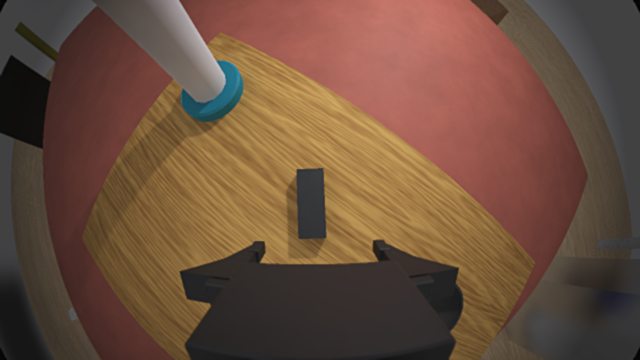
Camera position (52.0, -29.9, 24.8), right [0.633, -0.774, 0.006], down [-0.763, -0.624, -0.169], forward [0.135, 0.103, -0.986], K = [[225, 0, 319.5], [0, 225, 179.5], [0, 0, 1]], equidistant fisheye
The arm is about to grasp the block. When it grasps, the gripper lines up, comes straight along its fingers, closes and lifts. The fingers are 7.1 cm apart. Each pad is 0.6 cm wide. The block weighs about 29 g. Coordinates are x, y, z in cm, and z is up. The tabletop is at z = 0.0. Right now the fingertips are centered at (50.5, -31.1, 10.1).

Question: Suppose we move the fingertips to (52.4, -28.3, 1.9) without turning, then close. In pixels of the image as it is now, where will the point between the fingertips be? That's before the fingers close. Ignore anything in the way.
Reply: (309, 205)

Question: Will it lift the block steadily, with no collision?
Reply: No.
